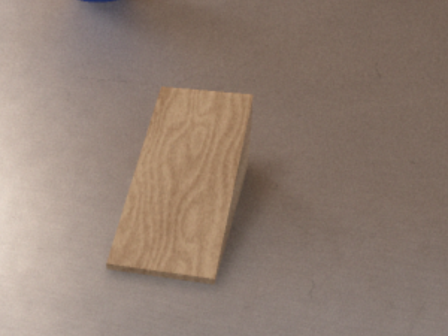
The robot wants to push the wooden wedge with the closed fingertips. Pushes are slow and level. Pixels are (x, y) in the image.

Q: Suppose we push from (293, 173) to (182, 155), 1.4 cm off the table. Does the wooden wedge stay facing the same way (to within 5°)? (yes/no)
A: no
